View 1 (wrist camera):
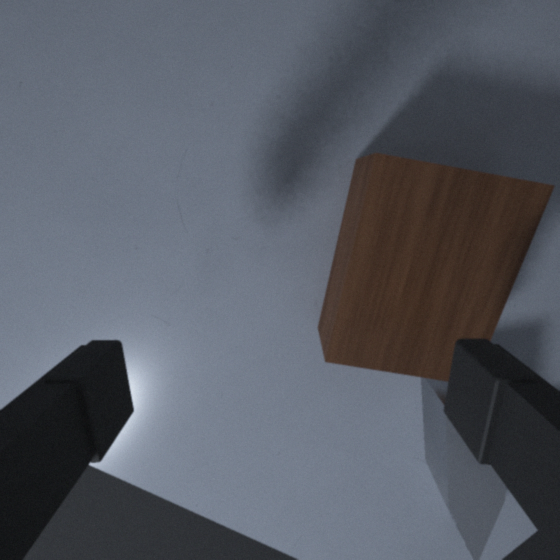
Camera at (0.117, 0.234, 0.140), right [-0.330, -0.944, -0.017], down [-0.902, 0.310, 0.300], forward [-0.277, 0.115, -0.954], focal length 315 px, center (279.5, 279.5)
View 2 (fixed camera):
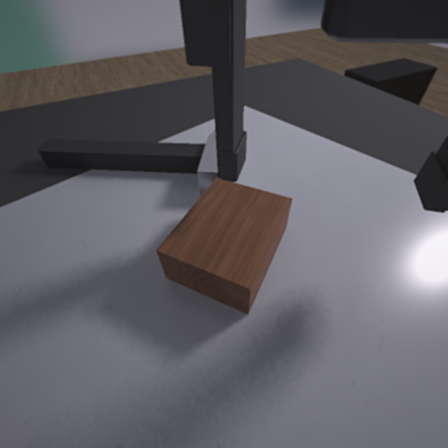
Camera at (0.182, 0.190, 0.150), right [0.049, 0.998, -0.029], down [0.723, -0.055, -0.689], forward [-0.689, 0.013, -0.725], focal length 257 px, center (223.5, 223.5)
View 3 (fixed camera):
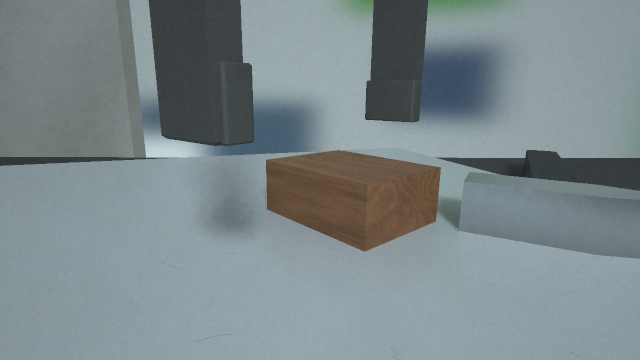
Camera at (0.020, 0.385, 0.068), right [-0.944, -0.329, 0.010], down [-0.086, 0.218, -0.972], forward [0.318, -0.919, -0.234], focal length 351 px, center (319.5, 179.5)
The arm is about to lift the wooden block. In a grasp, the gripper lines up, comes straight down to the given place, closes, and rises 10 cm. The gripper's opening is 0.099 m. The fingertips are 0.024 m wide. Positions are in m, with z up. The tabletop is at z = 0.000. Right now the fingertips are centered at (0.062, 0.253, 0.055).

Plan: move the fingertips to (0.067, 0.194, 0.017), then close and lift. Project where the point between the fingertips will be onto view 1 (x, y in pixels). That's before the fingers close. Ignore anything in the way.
(420, 271)

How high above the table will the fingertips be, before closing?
0.017 m

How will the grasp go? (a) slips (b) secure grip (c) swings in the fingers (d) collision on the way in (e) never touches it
b

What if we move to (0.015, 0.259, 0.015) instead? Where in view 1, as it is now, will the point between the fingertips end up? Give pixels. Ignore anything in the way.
(306, 410)
